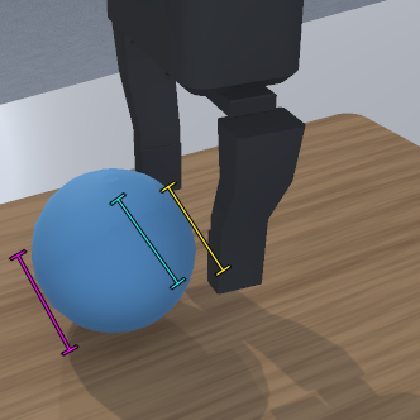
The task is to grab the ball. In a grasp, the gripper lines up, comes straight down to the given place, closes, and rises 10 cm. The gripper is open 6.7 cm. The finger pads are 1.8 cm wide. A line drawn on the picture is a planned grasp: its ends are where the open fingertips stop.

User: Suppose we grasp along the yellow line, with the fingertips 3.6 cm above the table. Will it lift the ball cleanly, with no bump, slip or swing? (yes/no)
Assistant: no
